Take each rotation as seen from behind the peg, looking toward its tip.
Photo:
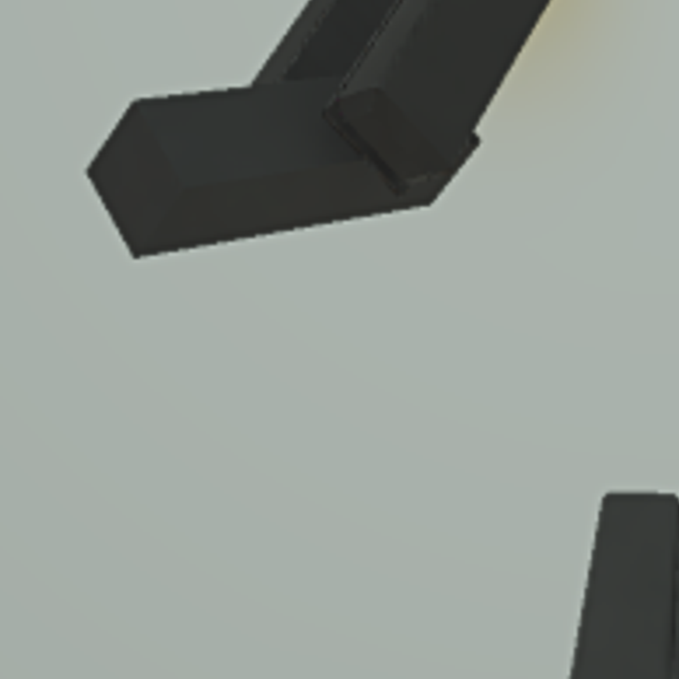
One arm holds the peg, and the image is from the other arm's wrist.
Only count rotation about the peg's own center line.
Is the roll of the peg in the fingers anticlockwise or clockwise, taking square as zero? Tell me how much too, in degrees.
27° clockwise
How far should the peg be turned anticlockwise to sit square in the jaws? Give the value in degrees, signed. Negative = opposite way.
27
